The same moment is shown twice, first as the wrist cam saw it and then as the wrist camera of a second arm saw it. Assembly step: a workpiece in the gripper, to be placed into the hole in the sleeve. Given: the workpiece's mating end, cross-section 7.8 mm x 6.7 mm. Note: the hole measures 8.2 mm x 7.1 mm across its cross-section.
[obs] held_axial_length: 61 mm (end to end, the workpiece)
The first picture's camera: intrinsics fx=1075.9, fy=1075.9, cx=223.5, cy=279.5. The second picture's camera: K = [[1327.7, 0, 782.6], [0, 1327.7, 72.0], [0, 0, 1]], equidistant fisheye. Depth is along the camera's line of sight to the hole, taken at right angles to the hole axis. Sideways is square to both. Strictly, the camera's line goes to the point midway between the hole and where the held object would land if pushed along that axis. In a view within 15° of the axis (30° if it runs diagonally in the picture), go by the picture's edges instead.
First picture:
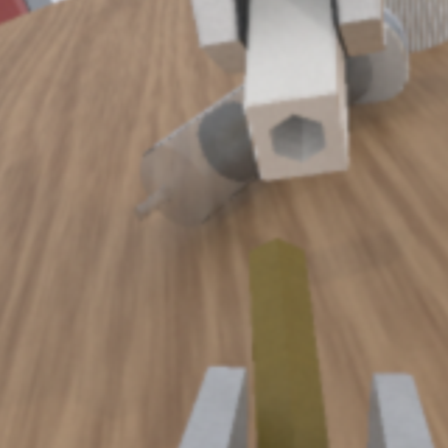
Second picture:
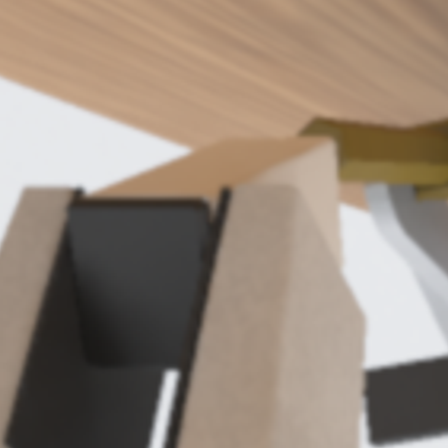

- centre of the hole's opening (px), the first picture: (297, 138)
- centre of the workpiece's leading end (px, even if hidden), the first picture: (276, 262)
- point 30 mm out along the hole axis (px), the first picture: (298, 300)
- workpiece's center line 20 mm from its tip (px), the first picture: (285, 364)
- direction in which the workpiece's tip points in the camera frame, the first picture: [0.00, -0.55, 0.83]
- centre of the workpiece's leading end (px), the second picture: (320, 149)
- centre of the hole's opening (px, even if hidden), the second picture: (282, 204)
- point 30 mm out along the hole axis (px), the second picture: (368, 155)
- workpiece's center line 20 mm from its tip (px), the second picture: (383, 153)
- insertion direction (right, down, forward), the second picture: [0.02, 0.10, -0.99]
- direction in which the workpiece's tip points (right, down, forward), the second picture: [-0.08, -0.08, -0.99]
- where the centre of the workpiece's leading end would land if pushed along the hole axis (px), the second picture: (252, 182)
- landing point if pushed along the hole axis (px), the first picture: (278, 154)
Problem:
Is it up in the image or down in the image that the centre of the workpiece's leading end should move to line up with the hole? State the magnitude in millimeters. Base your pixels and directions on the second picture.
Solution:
3.3 mm down
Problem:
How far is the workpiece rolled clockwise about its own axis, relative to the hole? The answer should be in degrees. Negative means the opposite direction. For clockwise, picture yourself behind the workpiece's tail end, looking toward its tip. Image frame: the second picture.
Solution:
+10.3
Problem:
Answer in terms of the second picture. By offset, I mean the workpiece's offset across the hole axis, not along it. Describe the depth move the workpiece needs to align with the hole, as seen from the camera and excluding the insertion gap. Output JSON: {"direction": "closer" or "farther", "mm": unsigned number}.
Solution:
{"direction": "closer", "mm": 1.8}
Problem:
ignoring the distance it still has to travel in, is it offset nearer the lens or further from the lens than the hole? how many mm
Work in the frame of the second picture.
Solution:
further from the lens, 1.8 mm
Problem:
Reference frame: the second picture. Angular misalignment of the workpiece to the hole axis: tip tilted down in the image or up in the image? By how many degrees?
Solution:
11.8° up
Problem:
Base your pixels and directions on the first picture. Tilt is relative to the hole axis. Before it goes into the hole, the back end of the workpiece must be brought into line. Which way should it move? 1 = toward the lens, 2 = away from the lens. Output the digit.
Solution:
2
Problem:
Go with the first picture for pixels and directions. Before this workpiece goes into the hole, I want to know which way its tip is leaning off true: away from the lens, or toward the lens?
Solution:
Away from the lens
